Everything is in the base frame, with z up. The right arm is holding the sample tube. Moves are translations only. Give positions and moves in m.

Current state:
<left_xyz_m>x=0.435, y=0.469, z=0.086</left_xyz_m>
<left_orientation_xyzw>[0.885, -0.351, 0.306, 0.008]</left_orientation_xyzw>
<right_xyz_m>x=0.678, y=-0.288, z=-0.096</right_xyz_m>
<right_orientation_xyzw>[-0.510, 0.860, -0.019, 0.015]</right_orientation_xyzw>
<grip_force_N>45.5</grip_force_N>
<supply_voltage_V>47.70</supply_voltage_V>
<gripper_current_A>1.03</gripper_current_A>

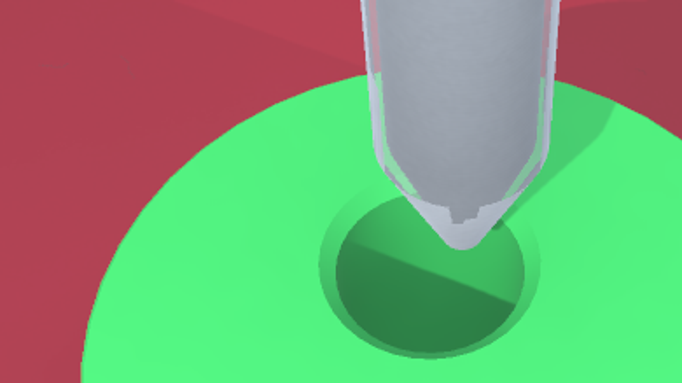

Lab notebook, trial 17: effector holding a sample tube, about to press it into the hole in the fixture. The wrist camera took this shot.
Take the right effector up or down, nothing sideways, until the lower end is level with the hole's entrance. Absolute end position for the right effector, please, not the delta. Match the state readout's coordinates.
x=0.678, y=-0.288, z=-0.098
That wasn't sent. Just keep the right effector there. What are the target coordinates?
x=0.678, y=-0.288, z=-0.096
